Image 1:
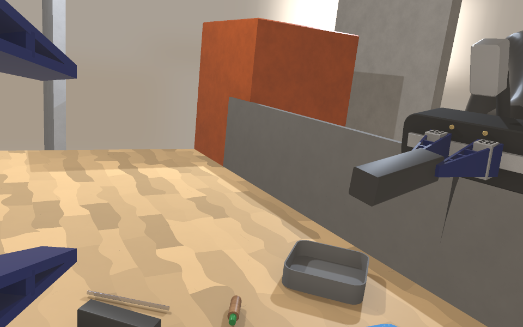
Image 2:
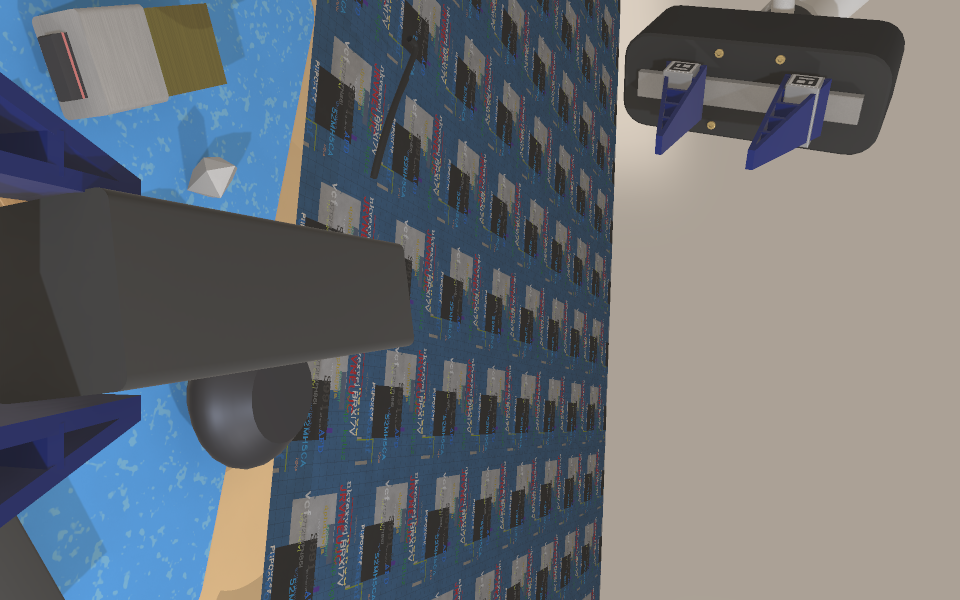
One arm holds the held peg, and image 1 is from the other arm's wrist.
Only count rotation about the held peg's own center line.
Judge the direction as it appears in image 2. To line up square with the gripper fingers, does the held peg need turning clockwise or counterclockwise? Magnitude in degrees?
7° clockwise
